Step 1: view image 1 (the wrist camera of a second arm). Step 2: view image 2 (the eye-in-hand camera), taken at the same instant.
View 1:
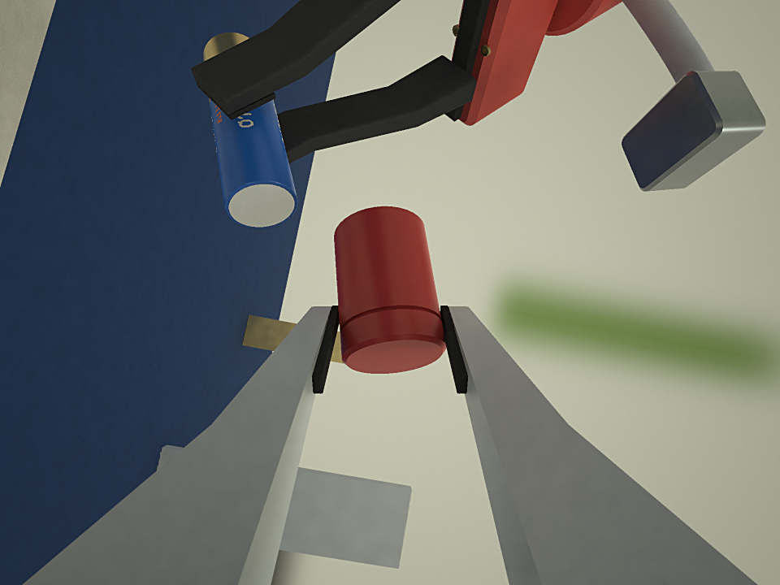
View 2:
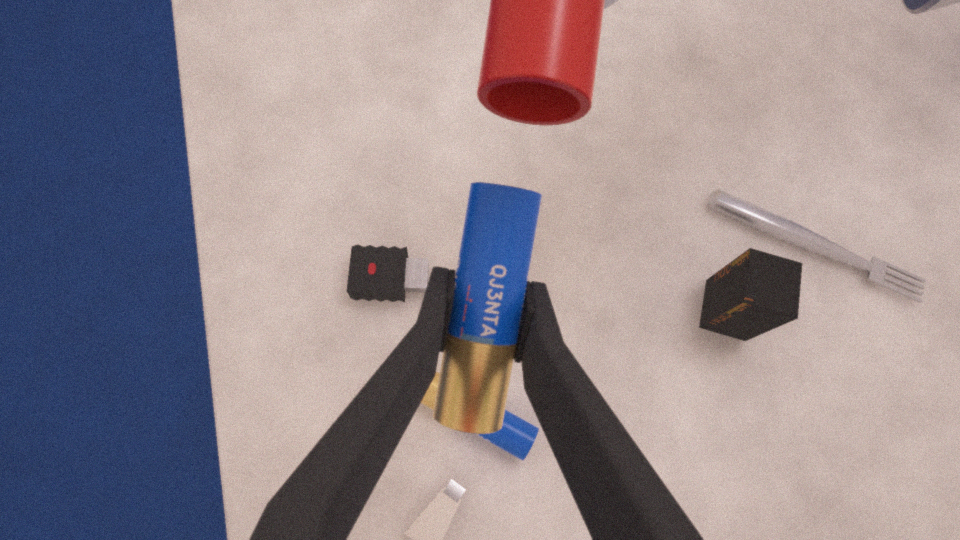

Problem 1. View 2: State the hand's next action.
Tilt the held battery's rear end 10 degrees nearer to the camera, pivoting on its tip. Move the held battery 3.8 mm to the right and 33.5 mm nearer to the camera. Then push it straight in.

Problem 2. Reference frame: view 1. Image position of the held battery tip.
(262, 206)

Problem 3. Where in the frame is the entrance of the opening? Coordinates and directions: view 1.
(379, 234)

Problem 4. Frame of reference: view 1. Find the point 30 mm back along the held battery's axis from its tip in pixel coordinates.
(248, 136)

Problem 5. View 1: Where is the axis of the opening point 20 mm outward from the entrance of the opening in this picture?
(373, 182)

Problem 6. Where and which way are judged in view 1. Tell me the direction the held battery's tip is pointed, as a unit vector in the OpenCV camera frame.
[0.28, 0.85, -0.44]

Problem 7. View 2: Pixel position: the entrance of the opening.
(533, 103)

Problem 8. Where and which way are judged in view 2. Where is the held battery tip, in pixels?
(506, 188)

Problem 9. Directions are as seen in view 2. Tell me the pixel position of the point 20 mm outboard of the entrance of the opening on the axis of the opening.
(521, 186)

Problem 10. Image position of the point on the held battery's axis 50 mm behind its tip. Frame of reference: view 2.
(478, 355)

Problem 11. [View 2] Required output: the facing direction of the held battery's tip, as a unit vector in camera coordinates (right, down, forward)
[0.16, -0.98, -0.06]

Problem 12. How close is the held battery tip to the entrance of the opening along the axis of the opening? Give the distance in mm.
11.9 mm

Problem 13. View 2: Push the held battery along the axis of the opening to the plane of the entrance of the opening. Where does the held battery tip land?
(511, 149)

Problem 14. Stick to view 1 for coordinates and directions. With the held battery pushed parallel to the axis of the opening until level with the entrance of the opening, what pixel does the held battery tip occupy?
(261, 240)
